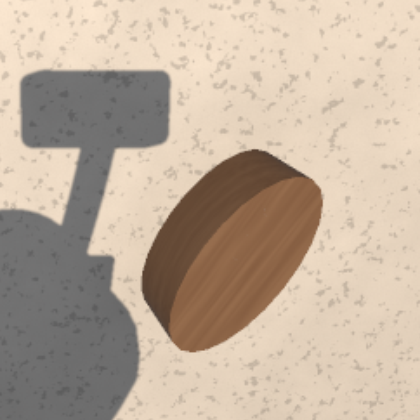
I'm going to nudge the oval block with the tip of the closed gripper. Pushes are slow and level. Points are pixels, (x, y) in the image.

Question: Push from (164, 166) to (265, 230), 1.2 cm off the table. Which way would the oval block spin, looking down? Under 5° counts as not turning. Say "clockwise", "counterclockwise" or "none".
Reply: clockwise
